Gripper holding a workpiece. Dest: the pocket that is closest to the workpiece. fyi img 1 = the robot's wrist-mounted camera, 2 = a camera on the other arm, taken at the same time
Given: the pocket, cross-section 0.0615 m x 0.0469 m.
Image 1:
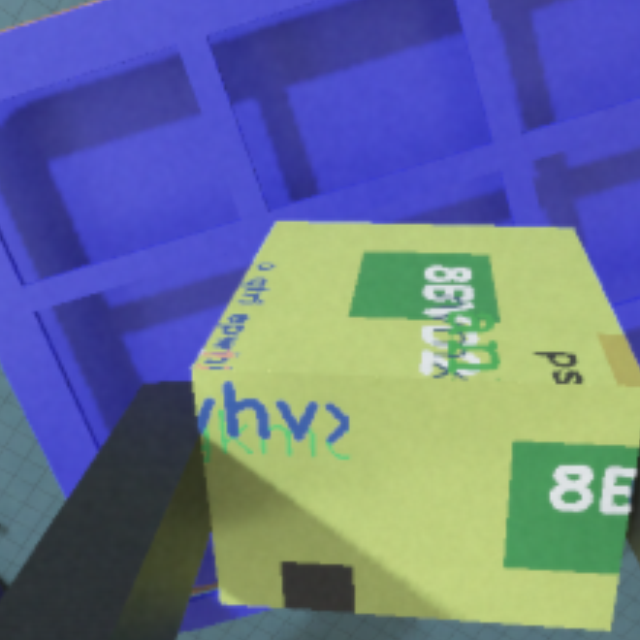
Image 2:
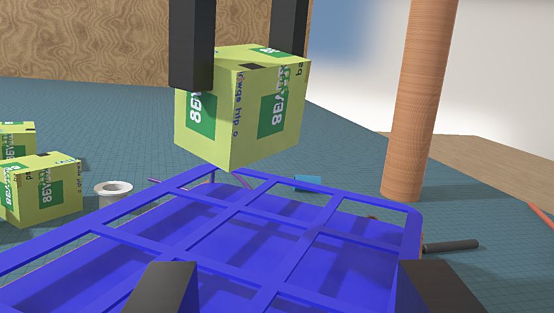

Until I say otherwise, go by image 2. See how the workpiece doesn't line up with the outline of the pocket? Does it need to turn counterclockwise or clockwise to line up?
counterclockwise
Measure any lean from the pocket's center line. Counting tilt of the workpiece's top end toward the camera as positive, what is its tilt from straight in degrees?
10°
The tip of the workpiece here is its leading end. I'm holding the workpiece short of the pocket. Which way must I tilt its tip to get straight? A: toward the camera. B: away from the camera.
A
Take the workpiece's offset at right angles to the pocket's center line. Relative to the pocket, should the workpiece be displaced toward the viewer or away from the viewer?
Toward the viewer
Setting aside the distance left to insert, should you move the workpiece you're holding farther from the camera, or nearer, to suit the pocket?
Nearer
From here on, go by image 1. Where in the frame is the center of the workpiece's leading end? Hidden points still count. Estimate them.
(420, 318)
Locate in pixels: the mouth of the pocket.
(413, 284)
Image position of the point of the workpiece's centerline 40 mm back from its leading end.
(414, 467)
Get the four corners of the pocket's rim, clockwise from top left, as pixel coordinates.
(277, 237), (500, 170), (542, 328), (331, 390)
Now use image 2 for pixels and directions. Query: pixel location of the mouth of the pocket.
(251, 238)
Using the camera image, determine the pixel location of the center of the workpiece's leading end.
(238, 143)
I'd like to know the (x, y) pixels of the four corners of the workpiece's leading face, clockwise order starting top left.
(174, 143), (246, 121), (297, 144), (228, 172)
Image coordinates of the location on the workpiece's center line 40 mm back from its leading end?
(245, 70)
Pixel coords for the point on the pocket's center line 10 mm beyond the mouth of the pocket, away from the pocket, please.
(253, 221)
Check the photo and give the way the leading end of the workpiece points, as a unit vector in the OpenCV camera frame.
[-0.13, 0.89, 0.43]
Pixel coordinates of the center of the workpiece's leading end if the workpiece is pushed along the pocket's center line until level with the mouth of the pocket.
(231, 232)
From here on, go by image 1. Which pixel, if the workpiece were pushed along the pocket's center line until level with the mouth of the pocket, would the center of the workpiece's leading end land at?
(401, 240)
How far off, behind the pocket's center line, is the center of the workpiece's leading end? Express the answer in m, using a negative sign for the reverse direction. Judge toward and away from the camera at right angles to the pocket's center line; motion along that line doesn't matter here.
-0.0129
